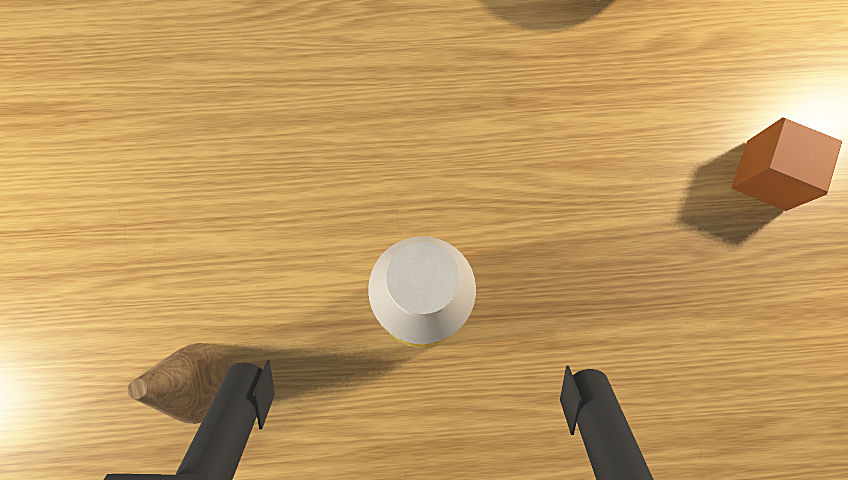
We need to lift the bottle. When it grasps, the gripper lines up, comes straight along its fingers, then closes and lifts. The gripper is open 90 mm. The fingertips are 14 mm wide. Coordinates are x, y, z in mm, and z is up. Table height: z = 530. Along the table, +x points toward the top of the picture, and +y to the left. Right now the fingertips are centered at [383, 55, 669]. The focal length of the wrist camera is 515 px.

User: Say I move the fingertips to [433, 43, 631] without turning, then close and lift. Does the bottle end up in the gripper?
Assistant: Yes

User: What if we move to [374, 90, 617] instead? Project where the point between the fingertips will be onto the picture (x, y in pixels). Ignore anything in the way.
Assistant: [331, 397]

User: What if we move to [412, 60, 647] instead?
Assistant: [403, 297]
